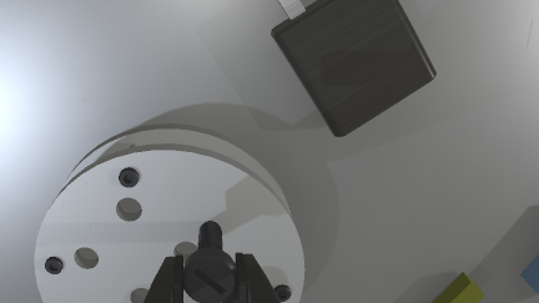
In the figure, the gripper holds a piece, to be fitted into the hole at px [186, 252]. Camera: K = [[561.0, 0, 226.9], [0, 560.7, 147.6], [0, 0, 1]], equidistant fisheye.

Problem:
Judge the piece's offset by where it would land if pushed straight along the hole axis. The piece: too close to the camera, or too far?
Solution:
Too close
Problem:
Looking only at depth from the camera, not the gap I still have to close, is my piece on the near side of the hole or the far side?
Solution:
It's on the near side.
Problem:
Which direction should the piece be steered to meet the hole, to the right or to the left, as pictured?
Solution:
It should be steered to the left.
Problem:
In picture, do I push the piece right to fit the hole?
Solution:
No
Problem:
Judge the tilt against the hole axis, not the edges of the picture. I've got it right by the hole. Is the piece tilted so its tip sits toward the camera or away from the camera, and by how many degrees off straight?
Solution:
Tip away from the camera, 7°
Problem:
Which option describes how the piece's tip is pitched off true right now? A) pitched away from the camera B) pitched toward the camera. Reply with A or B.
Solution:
A
